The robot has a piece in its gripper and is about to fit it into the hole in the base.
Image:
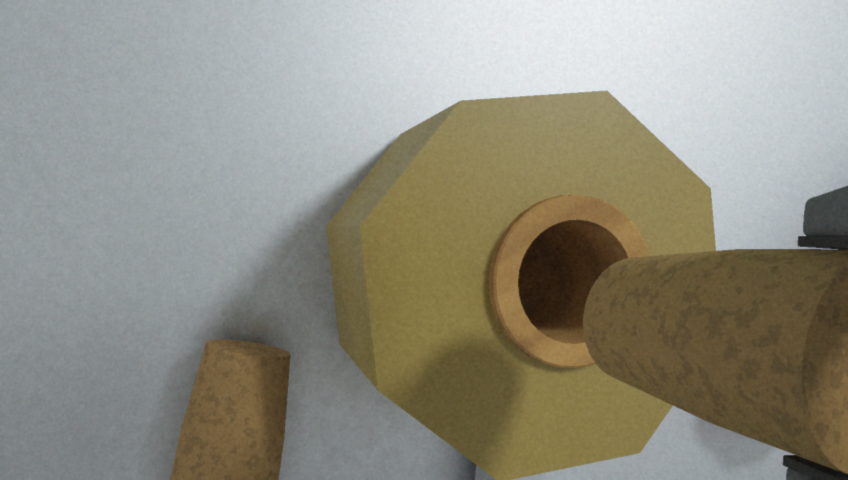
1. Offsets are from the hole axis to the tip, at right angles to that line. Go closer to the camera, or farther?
Farther.
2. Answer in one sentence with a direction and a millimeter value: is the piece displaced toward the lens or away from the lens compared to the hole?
It is displaced 2.4 mm toward the lens.
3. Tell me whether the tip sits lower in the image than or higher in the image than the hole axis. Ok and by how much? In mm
lower, 3.7 mm
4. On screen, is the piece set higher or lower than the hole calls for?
lower
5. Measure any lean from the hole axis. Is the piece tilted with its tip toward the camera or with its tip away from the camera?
It's tilted 11° with its tip toward the camera.
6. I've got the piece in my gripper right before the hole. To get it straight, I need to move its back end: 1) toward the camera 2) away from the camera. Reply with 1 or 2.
1
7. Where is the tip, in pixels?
(633, 319)
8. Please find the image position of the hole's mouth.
(576, 281)
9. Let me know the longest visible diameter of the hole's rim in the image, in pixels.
124 px
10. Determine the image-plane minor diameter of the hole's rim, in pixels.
113 px
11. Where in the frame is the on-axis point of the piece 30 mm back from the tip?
(837, 356)
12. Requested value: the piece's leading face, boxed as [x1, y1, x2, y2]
[583, 257, 680, 380]
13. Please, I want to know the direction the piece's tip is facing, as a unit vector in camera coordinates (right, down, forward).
[-0.43, -0.03, 0.90]
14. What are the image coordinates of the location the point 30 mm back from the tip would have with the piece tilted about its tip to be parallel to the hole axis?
(793, 357)
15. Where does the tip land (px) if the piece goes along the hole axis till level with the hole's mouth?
(558, 301)
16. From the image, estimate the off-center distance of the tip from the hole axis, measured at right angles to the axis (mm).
4.4 mm
